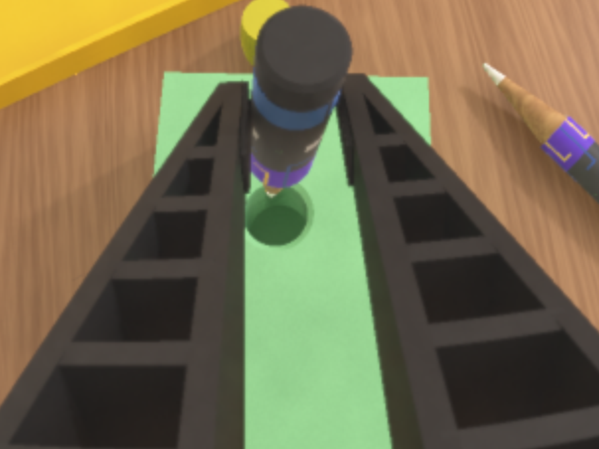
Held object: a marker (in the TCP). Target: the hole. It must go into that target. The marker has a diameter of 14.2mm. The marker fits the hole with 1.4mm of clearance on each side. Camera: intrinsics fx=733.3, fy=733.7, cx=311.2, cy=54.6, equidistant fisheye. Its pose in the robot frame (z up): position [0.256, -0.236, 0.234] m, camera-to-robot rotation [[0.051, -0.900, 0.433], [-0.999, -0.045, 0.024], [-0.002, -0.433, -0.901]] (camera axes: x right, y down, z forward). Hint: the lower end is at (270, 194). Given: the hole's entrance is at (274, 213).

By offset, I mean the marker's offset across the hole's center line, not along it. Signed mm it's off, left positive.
0.9 mm
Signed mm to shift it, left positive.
-0.9 mm
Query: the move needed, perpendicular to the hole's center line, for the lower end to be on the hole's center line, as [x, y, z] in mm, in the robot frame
[-4.1, -1.1, 0.0]
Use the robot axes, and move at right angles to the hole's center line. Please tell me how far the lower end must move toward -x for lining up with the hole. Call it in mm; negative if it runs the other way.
4.1
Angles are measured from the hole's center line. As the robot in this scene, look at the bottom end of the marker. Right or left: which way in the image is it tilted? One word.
left
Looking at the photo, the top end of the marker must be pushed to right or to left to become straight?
left
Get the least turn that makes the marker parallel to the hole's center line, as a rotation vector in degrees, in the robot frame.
[-6, 0, 0]
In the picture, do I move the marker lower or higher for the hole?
Move it lower in the picture.
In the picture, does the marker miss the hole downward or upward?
It misses upward in the picture.
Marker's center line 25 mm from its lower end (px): (277, 166)
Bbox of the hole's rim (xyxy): [242, 181, 307, 245]
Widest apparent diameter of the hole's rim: 66 px
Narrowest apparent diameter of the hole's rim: 63 px
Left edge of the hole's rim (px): (242, 212)
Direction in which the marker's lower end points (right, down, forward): [-0.11, 0.42, 0.90]
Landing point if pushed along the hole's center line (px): (271, 197)
